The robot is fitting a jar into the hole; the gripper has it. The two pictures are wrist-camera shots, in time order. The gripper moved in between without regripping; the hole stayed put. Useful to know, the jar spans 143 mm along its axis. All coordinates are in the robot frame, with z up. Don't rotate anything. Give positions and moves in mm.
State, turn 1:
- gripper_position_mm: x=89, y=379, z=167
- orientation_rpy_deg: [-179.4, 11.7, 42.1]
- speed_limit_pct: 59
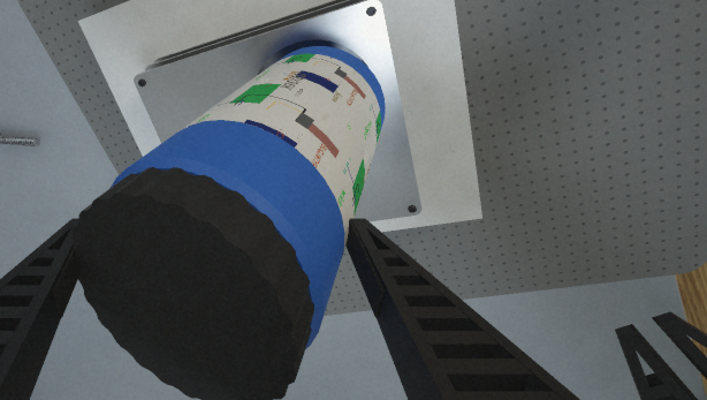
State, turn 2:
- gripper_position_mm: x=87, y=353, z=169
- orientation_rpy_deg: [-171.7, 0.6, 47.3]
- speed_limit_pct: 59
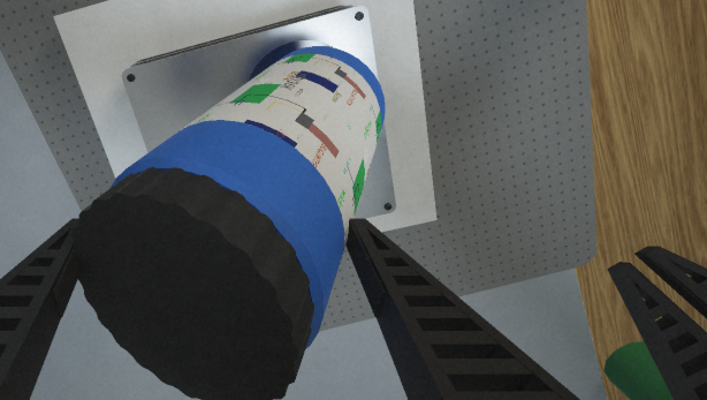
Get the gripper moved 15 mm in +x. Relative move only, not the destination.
x=15, y=0, z=0
